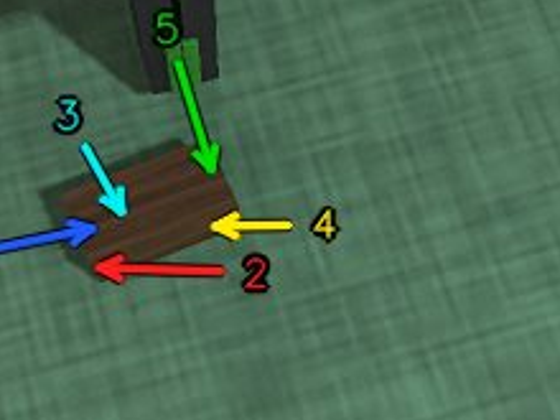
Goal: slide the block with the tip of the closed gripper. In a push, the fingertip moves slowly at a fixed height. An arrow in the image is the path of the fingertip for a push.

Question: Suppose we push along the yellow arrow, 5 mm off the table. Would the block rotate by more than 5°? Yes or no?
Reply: No
